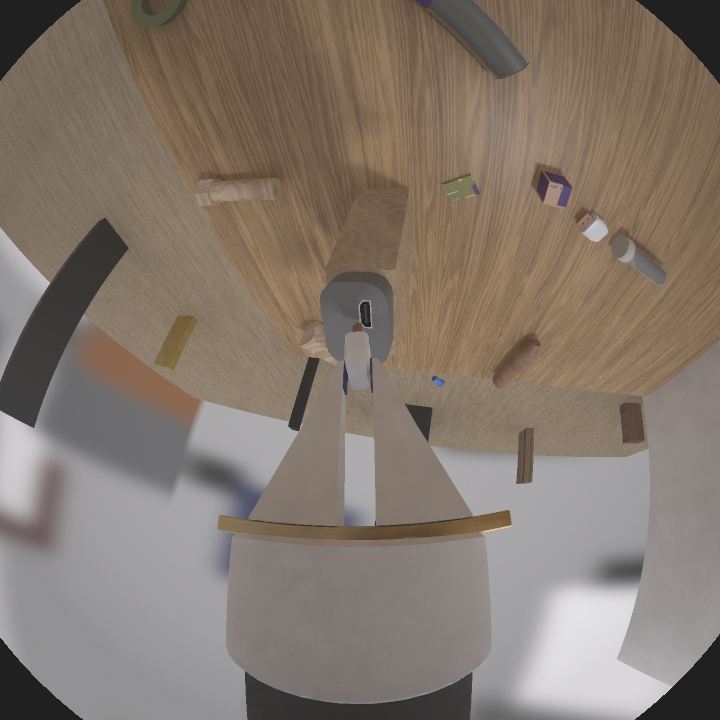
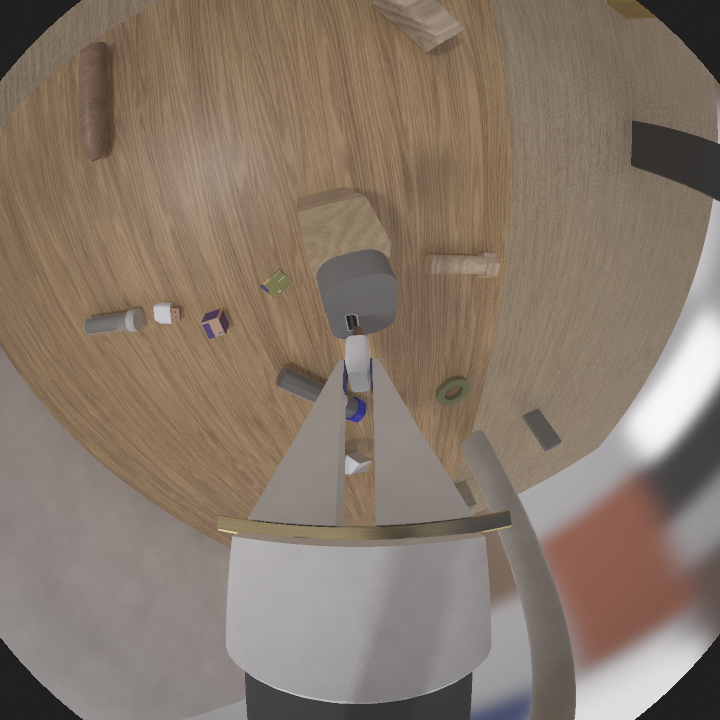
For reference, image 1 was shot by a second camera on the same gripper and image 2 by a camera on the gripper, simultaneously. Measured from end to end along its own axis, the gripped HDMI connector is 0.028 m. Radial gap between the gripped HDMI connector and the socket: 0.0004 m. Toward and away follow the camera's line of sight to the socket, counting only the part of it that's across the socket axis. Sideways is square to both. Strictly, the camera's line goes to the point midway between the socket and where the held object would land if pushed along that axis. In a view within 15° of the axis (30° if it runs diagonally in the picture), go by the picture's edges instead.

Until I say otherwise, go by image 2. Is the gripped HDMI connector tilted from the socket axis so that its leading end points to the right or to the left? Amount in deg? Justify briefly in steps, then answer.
Leading end at (359, 335)
20 mm back along its center line: (359, 367)
If it were straight, that would be at (370, 371)
The difference has a component of 9.3 px to the left
At about 2.17 px/mm, that's 9.3 / 2.17 = 4.3 mm
Its back end leans asin(4.3 / 20) = 12° that way, so its leading end points to the right
Answer: 12 degrees right
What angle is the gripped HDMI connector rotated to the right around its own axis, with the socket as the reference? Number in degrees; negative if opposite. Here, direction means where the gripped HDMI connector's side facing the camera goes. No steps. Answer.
-1
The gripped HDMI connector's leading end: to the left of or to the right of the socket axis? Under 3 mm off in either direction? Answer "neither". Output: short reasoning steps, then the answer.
Leading end at (359, 335), socket at (352, 322)
Gap along the axis ≈ 11.3 mm
Pushed straight in, it lands at (353, 317)
Its miss has a component of 2.4 px to the right
Scale that way ≈ 1.91 px/mm
Offset = 2.4 / 1.91 = 1.3 mm
Answer: neither
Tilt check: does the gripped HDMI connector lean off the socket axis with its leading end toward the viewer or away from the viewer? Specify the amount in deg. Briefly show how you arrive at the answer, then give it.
If it were straight, the gripped HDMI connector would be seen about 62° from end-on
It's seen about 46° from end-on
Its back end leans 62 - 46 = 16° toward the viewer, so its leading end points away from the viewer
Answer: 16 degrees away
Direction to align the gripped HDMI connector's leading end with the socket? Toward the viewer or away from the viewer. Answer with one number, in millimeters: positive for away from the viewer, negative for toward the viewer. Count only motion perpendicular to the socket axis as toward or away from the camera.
4.3
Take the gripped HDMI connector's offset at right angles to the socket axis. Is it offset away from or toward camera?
Toward
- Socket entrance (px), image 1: (365, 314)
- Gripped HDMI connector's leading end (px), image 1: (358, 332)
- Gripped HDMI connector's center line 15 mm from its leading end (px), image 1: (358, 355)
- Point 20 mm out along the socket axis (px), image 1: (354, 333)
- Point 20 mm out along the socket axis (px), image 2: (362, 355)
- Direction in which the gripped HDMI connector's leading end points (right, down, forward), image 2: [0.00, -0.78, 0.63]
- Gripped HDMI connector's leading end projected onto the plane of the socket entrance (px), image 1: (364, 321)
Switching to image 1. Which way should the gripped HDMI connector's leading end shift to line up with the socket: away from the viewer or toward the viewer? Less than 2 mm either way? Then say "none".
Toward
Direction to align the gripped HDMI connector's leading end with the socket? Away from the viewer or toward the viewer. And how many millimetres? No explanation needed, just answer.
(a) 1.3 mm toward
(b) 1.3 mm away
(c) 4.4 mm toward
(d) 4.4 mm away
c
